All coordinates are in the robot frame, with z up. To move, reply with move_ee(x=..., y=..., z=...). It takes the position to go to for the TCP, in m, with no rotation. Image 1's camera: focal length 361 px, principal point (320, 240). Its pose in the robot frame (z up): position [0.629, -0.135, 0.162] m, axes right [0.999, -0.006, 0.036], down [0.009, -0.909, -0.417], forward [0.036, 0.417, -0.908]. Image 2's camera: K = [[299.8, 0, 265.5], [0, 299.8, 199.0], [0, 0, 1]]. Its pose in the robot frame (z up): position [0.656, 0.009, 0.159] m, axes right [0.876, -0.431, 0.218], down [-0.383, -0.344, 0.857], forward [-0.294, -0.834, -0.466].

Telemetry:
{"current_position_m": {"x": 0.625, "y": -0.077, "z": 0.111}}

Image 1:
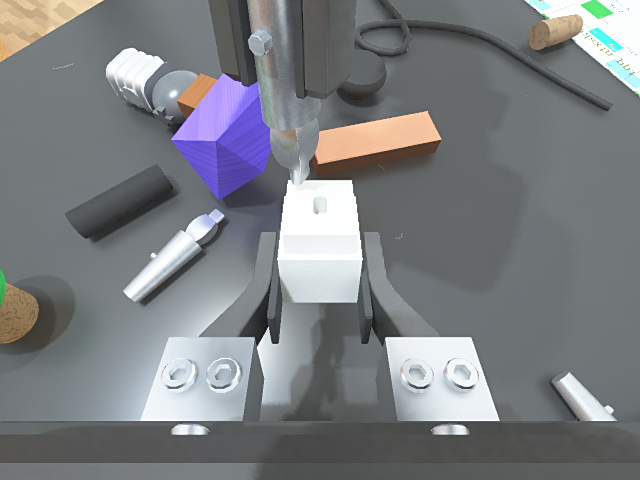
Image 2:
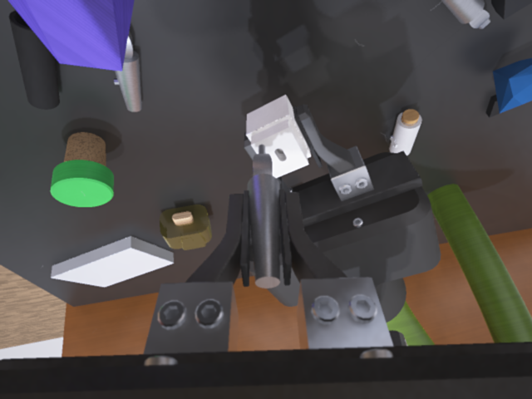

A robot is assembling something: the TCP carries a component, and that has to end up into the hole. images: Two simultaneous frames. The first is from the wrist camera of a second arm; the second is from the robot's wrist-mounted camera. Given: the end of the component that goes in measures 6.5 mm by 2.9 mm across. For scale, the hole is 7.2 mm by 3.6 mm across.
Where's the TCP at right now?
{"x": 0.625, "y": -0.077, "z": 0.111}
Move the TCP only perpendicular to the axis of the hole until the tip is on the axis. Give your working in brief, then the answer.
Now at {"x": 0.625, "y": -0.077, "z": 0.111}
Move by {"x": 0.005, "y": -0.007, "z": 0.003}
x: 0.625 + 0.005 = 0.630
y: -0.077 - 0.007 = -0.084
z: 0.111 + 0.003 = 0.114
Answer: move_ee(x=0.630, y=-0.084, z=0.114)
